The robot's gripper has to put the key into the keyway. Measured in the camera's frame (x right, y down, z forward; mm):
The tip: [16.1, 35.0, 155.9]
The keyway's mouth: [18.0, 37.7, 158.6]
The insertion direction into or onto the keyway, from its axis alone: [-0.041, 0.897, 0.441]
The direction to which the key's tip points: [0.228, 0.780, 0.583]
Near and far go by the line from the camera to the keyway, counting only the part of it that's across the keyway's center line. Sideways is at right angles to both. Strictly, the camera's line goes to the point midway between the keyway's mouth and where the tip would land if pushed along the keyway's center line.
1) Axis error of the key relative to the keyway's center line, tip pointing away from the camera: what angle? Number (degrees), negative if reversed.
13
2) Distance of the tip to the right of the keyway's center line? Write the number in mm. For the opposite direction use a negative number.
-2
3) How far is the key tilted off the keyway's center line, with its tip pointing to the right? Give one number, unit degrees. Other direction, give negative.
13
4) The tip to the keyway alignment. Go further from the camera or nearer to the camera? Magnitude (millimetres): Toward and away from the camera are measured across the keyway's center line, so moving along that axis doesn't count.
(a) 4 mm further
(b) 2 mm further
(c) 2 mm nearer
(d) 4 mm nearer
b
